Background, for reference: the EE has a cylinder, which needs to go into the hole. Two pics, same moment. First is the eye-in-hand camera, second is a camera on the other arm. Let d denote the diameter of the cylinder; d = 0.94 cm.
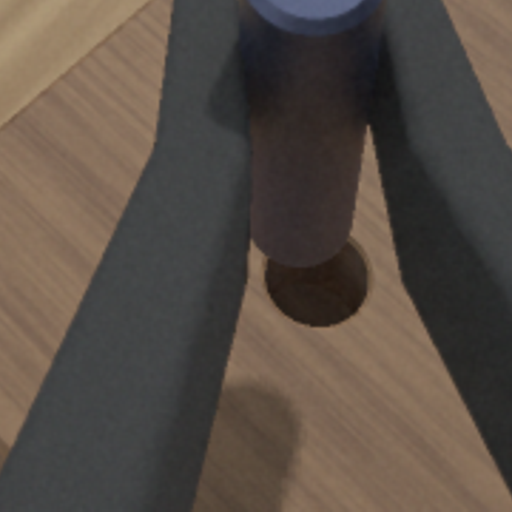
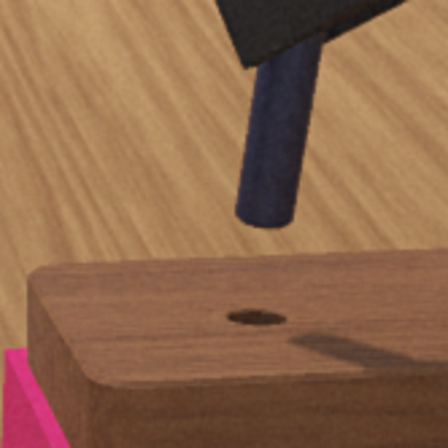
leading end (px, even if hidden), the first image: (298,216)
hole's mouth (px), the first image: (317,275)
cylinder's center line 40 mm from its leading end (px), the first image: (308,48)
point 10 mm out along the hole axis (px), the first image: (325,230)
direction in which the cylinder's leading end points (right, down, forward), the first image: [0.08, 0.46, 0.88]
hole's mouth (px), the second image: (258,316)
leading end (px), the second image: (263,220)
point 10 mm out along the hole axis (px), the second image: (260,256)
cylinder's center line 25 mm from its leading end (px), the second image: (288,64)
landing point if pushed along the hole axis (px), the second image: (258,322)
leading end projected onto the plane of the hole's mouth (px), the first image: (286,293)
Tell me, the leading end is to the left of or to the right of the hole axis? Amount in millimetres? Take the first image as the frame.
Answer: left, 2.5 mm
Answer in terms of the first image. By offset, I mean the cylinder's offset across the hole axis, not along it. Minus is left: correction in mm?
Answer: 2.5 mm
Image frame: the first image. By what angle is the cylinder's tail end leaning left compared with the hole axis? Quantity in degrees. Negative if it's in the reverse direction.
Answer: 1
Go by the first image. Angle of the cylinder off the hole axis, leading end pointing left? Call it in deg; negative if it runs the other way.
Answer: -1
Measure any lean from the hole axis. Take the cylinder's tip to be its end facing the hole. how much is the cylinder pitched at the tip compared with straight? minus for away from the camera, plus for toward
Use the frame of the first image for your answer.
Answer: -9°
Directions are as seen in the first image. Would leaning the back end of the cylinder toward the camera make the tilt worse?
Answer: Yes
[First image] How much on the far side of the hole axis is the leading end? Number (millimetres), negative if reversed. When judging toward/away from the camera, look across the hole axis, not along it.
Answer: -2.3
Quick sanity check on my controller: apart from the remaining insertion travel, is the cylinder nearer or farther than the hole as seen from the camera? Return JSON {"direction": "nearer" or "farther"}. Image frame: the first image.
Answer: {"direction": "nearer"}
